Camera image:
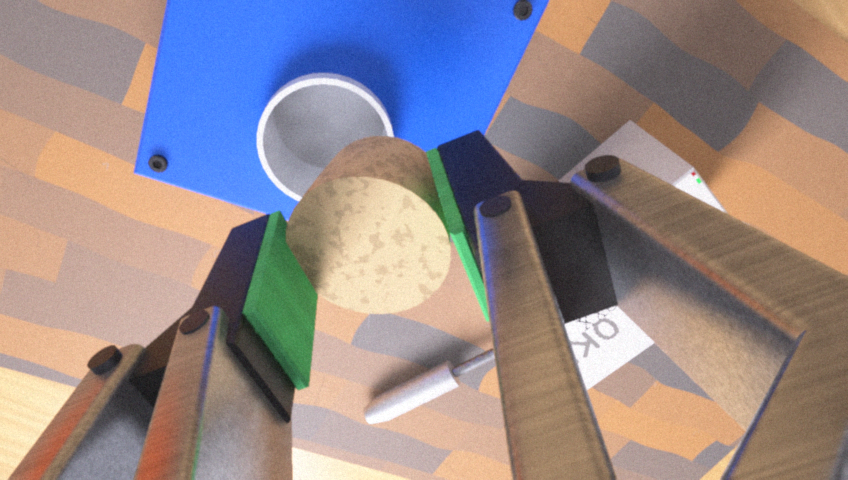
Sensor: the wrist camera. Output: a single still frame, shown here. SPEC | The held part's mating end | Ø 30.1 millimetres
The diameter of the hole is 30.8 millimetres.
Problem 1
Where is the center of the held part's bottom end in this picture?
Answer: (385, 192)

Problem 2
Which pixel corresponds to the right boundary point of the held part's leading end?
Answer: (446, 199)

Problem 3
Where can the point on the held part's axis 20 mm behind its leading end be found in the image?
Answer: (370, 242)

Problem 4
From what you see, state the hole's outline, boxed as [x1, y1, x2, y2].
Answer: [263, 84, 388, 202]

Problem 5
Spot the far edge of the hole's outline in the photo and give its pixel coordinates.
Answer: (328, 202)

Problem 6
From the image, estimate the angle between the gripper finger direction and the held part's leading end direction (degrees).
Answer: 12 deg

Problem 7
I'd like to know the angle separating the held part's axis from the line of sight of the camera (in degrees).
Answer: 31 deg

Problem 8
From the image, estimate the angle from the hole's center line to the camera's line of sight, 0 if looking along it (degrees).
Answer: 21 deg

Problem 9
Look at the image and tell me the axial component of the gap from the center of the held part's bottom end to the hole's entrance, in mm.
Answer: 18.5 mm

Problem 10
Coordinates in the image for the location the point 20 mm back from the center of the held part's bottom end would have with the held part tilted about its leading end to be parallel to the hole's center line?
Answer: (390, 236)

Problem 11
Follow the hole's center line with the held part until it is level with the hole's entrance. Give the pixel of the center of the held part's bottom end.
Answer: (382, 161)

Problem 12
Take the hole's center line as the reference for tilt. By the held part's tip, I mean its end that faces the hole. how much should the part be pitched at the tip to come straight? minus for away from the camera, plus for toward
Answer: -5°

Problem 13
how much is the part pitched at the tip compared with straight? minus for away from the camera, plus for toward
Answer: +5°

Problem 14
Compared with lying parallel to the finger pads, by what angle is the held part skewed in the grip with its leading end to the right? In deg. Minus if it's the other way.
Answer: 12

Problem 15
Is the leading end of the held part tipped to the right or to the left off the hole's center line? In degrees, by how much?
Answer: right, 11 deg

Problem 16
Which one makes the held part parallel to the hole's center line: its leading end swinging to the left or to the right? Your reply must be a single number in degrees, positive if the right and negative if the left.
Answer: -11

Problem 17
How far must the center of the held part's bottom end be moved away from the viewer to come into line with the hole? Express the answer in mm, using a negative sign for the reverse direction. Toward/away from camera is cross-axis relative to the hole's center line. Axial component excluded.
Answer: -3.8

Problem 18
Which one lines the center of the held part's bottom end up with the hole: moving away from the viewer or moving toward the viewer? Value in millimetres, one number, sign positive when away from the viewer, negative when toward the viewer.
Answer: -3.8
